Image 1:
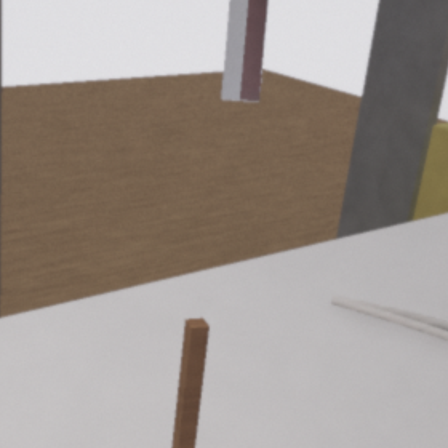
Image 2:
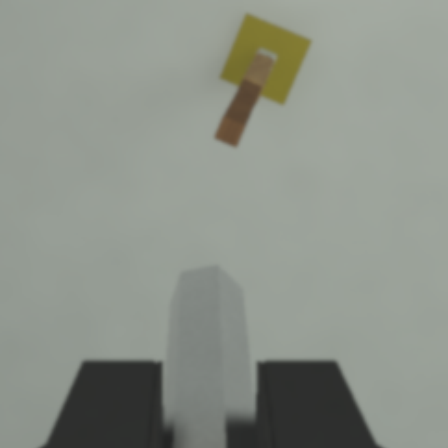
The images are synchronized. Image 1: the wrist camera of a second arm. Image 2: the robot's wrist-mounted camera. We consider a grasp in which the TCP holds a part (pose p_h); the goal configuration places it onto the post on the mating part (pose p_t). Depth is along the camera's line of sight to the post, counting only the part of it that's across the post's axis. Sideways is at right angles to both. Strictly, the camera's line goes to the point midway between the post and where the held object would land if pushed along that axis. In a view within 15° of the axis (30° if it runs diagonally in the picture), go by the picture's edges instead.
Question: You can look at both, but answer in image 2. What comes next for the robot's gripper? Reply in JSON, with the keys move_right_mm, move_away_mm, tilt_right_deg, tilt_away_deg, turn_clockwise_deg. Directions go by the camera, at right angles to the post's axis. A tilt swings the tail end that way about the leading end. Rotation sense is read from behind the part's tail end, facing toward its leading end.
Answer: {"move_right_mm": -7.9, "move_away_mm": -9.4, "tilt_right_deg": -10, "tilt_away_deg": -3, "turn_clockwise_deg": 4}
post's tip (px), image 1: (197, 322)
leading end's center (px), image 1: (240, 100)
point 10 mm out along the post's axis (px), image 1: (200, 294)
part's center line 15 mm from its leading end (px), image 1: (245, 47)
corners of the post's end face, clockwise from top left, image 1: (184, 319), (203, 317), (210, 326), (191, 327)
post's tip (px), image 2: (229, 132)
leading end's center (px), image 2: (206, 295)
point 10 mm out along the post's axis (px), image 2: (224, 142)
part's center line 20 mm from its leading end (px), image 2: (207, 368)
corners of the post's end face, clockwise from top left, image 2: (222, 115), (246, 125), (236, 148), (213, 138)
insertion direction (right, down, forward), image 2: [0.15, -0.20, 0.97]
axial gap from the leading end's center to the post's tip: 68.8 mm
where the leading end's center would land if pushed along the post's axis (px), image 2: (245, 177)
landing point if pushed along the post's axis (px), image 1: (215, 309)
